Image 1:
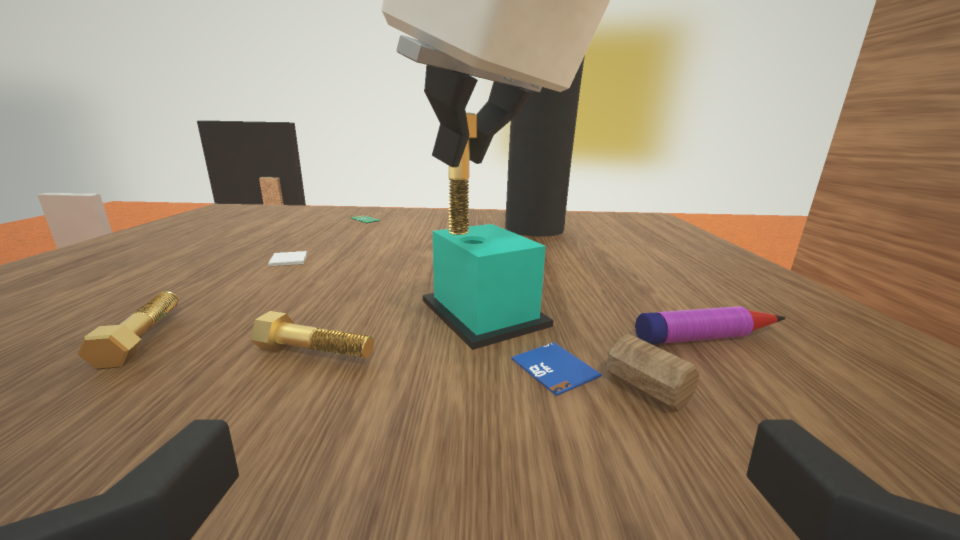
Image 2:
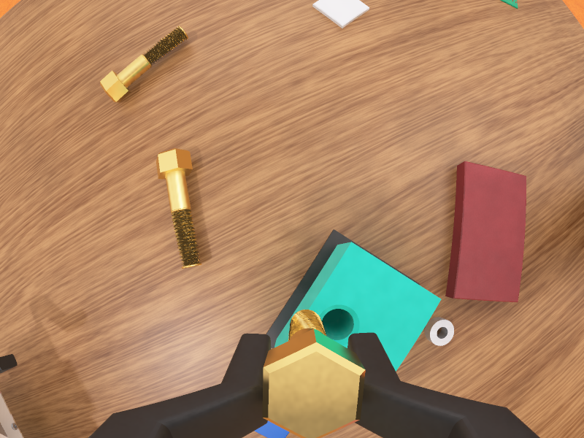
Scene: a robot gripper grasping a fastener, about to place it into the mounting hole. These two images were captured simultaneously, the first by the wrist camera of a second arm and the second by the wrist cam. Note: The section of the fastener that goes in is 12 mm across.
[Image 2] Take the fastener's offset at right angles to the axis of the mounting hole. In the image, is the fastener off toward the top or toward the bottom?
Top
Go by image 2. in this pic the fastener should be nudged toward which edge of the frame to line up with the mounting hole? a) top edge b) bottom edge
b
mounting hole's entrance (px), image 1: [473, 239]
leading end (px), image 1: [458, 232]
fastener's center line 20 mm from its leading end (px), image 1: [458, 198]
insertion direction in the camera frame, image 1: [-0.02, 0.94, 0.35]
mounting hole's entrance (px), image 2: [338, 325]
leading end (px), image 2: [306, 324]
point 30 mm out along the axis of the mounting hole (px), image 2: [349, 346]
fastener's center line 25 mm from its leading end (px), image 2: [307, 341]
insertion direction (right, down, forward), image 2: [0.00, 0.12, 0.99]
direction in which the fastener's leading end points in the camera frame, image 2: [0.00, 0.12, 0.99]
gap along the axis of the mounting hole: 7.3 mm
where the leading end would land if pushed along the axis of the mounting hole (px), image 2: [305, 320]
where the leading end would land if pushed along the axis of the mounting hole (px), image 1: [458, 244]
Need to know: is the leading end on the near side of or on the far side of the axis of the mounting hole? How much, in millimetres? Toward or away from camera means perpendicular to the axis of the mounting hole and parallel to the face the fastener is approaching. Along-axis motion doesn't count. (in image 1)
near side, 10.1 mm
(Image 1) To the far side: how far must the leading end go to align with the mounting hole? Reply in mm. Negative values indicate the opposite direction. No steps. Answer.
10.1
